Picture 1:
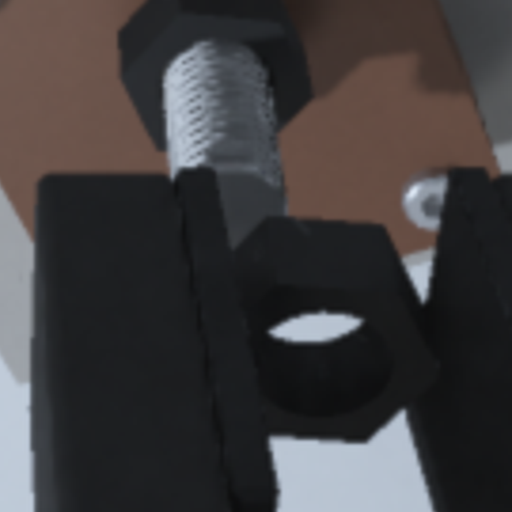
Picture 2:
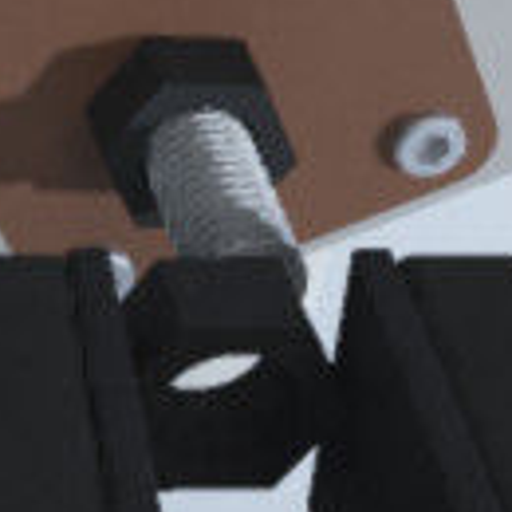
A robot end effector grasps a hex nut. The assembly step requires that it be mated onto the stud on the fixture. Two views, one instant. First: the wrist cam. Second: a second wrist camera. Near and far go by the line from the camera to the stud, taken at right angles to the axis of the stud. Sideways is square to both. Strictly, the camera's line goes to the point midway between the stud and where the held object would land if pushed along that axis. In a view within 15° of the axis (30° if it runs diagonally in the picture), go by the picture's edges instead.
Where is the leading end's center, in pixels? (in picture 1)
(310,292)

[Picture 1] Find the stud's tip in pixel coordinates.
(231,213)

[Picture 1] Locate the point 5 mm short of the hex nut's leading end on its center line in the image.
(318,346)

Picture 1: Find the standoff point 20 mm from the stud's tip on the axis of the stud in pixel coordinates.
(256,433)

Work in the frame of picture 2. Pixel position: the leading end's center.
(202,335)

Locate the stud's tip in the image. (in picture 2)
(251,289)

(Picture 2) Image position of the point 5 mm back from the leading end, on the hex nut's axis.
(221,390)

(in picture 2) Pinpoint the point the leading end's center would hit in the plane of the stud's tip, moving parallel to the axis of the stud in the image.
(181,275)

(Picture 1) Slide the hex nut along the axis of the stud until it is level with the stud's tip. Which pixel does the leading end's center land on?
(300,233)

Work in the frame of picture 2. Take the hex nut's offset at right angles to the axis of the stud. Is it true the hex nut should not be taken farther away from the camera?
No

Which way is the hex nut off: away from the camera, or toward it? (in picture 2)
toward

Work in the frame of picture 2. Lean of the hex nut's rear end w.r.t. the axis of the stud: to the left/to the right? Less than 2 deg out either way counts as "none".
none

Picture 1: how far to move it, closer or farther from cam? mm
closer, 2.4 mm
